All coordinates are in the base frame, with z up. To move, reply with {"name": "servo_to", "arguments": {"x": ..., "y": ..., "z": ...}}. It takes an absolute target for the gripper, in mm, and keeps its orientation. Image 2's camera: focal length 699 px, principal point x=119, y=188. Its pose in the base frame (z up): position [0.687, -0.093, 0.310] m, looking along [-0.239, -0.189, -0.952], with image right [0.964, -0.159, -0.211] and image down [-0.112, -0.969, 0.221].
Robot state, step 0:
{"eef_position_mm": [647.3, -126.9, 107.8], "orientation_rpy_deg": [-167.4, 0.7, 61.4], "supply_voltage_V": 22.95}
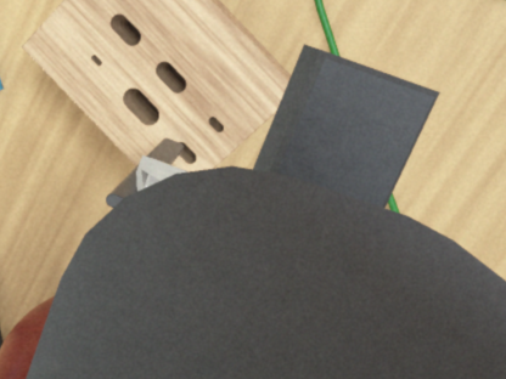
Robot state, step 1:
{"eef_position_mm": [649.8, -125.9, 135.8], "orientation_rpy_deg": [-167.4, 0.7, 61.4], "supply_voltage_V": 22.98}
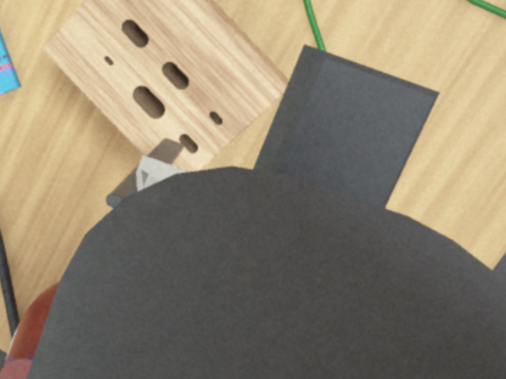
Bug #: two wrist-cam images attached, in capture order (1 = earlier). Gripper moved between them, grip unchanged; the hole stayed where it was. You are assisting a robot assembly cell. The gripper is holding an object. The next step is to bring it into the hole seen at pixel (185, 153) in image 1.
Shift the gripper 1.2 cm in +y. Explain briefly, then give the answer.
Now at [649.8, -125.9, 135.8]
Move by [0.0, 12.0, 0.0]
x: 649.8 + 0.0 = 649.8
y: -125.9 + 12.0 = -113.9
z: 135.8 + 0.0 = 135.8
Final answer: {"name": "servo_to", "arguments": {"x": 649.8, "y": -113.9, "z": 135.8}}
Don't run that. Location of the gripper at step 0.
[647.3, -126.9, 107.8]
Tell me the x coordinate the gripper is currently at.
649.8 mm
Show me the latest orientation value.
[-167.4, 0.7, 61.4]
